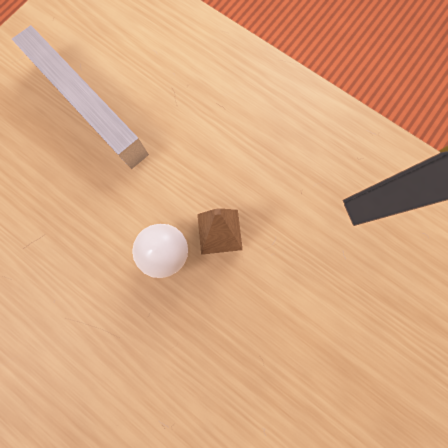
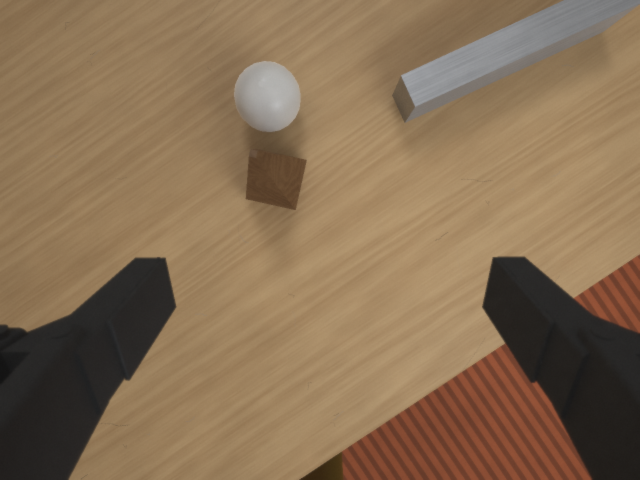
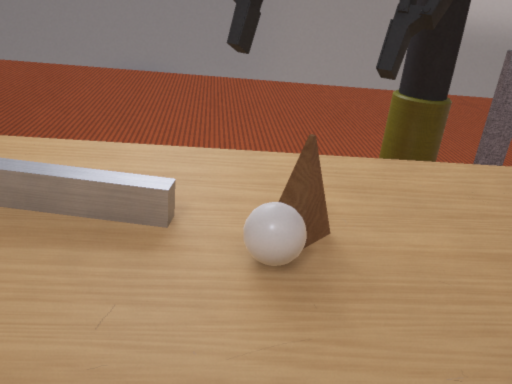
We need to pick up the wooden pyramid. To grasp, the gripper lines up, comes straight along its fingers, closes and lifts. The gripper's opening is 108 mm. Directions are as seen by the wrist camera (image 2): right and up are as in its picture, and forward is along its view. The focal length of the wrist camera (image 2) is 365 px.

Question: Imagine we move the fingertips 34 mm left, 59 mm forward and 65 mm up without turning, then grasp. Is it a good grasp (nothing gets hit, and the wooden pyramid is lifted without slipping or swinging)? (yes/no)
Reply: yes
